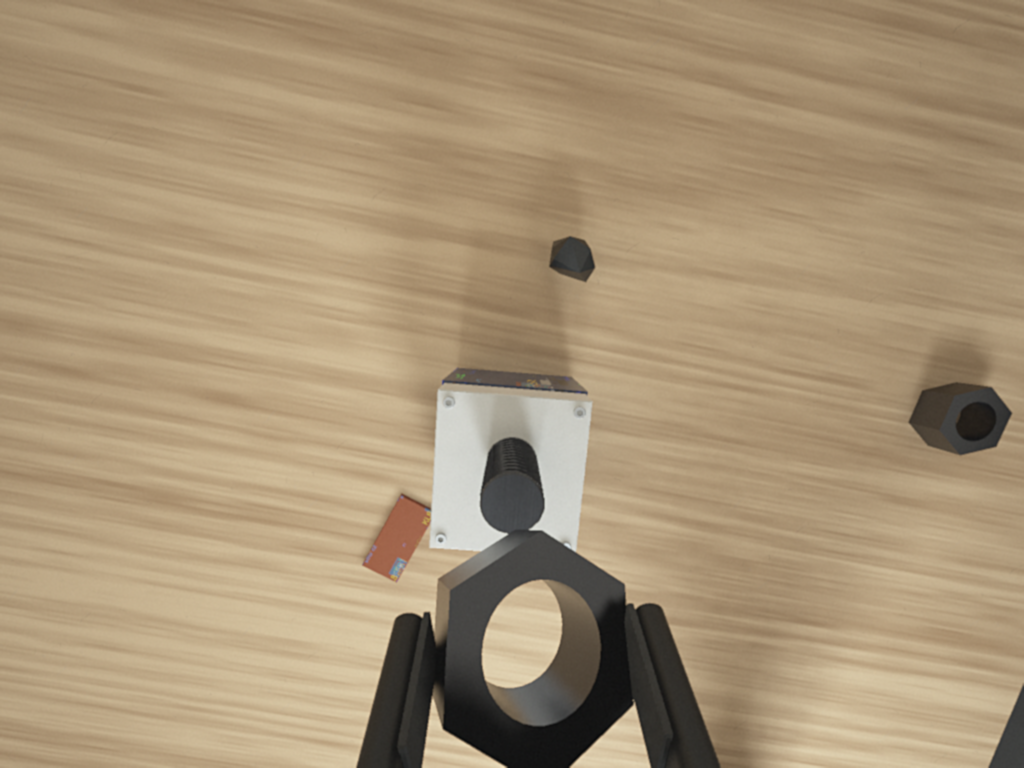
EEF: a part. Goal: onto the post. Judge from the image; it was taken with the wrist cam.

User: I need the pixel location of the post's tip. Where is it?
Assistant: [512, 504]

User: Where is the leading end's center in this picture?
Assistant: [514, 626]

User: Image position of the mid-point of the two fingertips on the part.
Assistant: [529, 630]

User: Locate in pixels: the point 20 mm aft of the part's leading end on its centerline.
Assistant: [543, 648]

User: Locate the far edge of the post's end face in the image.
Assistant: [512, 533]

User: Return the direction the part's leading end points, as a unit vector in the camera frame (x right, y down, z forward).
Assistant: [-0.29, 0.31, 0.90]

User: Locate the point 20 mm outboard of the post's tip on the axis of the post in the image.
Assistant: [512, 533]

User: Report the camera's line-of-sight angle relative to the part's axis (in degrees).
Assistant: 20°

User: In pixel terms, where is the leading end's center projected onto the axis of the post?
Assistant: [512, 590]

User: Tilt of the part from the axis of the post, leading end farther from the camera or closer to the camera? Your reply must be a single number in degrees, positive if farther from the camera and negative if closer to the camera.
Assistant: 27

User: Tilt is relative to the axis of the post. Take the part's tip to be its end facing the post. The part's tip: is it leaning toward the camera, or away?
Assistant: away

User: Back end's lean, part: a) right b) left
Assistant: a

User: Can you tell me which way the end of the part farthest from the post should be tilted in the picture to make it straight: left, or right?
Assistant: Left

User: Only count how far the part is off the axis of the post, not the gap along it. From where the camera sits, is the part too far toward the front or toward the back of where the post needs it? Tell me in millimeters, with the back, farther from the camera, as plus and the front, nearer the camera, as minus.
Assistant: +9.6 mm

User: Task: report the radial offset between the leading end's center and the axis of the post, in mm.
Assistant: 9.6 mm
